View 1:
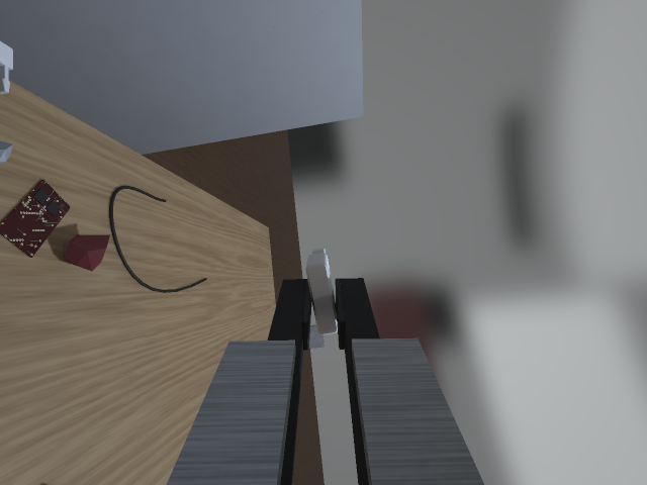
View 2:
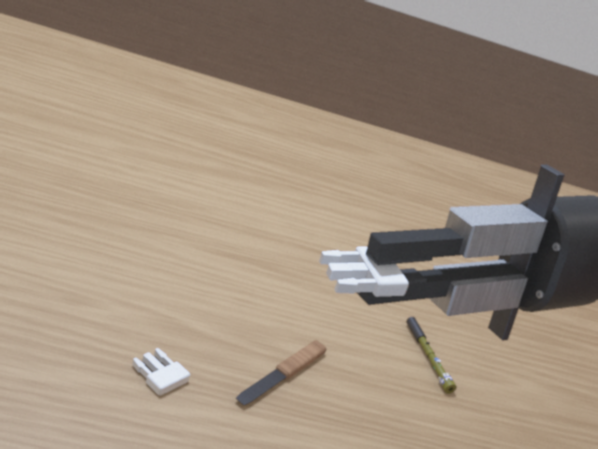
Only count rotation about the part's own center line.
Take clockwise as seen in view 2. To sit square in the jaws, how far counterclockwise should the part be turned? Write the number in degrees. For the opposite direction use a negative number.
9

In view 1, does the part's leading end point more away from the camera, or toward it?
away

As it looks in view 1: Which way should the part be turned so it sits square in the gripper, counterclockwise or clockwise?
clockwise

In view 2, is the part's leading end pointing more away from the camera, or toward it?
toward
